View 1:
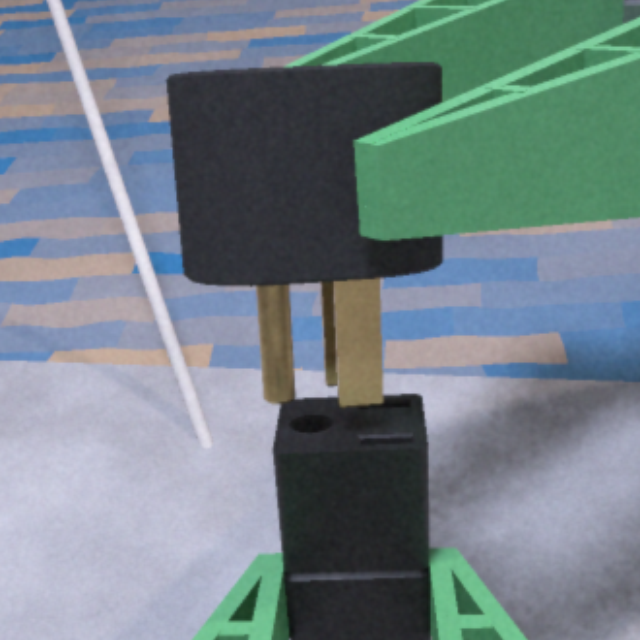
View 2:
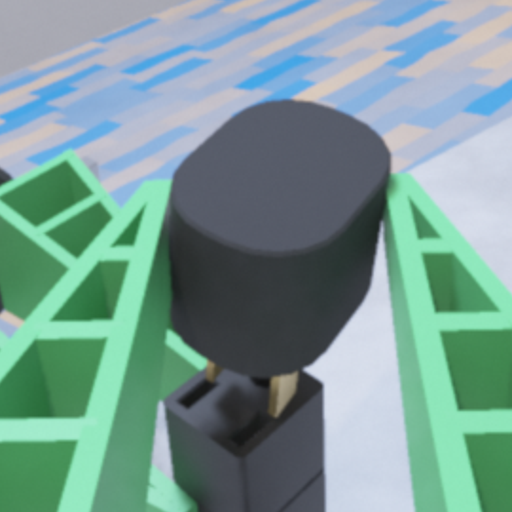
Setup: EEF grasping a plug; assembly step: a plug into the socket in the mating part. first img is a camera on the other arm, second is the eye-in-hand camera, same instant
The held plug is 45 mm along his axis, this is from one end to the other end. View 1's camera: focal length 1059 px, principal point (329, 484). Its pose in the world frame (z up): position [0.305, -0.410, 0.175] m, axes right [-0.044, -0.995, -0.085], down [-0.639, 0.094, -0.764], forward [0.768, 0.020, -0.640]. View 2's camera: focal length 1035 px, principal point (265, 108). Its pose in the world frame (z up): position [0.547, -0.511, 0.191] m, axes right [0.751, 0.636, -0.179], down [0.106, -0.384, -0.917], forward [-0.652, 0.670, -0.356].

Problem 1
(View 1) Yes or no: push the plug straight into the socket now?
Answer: No. Swing the plug's back end 8° to the near side, pivoting on its tip. Roll it 11° clockwise, as seen from its back end. Shift the plug 4 mm right and 1 mm to the near side. Then guide it straight in.
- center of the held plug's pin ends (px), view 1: (319, 397)
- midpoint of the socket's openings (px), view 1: (350, 422)
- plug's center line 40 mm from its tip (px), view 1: (305, 111)
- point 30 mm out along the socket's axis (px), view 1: (340, 220)
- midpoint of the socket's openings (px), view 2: (244, 393)
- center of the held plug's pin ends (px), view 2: (265, 367)
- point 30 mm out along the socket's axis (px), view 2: (234, 258)
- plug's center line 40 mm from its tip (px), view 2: (281, 194)
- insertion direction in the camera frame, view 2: [0.04, 0.86, 0.51]
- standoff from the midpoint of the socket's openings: 4 mm
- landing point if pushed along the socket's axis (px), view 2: (266, 382)
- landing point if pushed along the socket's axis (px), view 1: (320, 419)

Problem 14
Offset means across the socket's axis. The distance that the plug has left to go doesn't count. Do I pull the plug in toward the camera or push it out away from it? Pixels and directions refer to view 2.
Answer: Pull it in toward the camera, 2 mm.
